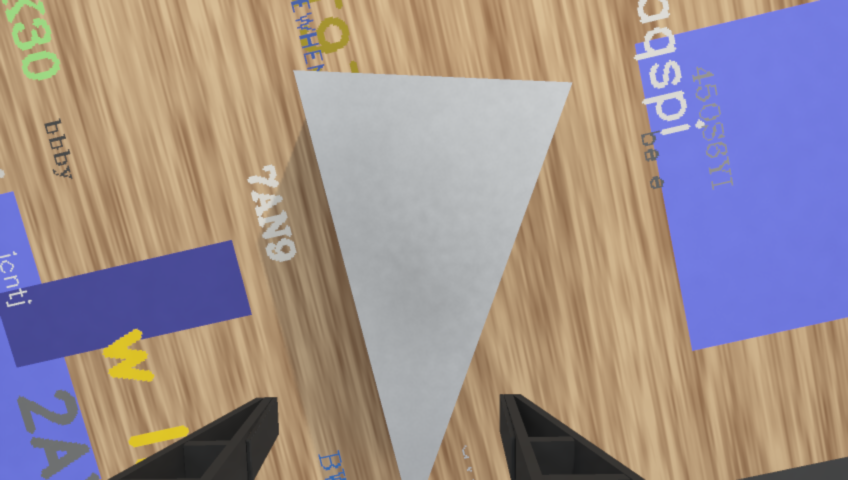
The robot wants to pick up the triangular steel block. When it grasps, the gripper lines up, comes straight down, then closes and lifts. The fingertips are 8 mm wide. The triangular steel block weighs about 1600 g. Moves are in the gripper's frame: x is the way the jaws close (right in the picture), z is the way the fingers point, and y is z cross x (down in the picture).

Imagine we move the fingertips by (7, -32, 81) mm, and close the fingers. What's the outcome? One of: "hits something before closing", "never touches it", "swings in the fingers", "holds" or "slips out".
hits something before closing

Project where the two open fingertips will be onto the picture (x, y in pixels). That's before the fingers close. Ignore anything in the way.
(354, 215) and (497, 213)
